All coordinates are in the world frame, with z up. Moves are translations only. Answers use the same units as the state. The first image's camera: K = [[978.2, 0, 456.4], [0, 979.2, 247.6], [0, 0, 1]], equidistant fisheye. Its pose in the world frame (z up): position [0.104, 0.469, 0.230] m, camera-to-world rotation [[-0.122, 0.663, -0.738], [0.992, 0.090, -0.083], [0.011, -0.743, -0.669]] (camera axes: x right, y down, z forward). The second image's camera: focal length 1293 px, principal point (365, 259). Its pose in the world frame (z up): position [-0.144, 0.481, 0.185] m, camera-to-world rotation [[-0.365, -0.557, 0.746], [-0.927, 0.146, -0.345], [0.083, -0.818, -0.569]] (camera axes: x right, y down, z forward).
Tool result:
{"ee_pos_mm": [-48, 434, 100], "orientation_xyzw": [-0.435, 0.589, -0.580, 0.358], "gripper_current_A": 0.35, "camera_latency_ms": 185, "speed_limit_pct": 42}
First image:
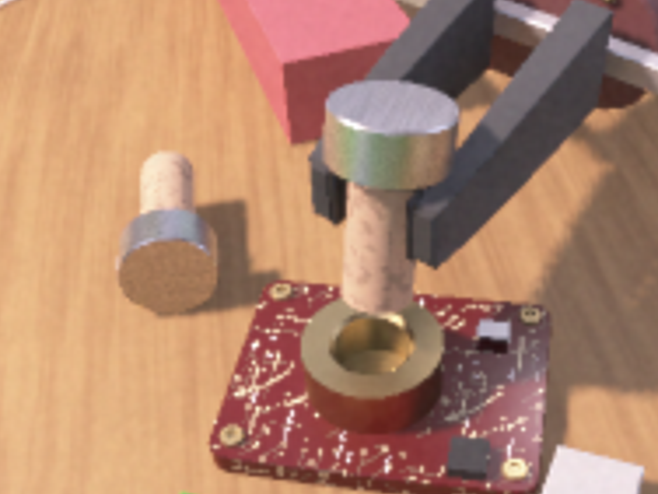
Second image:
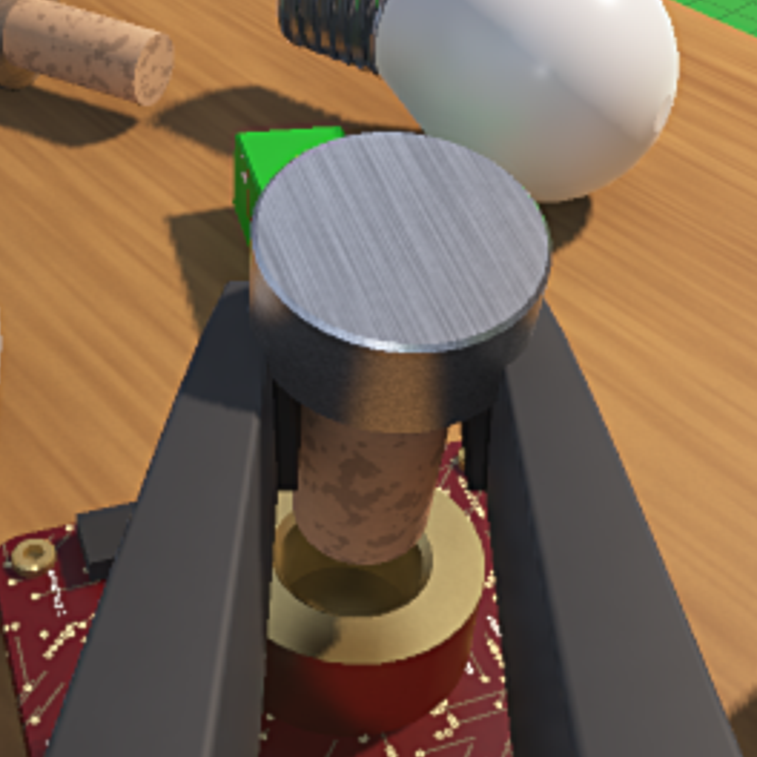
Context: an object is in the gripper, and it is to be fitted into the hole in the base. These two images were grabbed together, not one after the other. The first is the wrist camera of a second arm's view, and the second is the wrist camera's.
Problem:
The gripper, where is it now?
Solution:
[-48, 434, 100]
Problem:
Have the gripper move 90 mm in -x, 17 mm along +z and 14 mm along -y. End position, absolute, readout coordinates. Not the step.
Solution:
[-138, 420, 117]
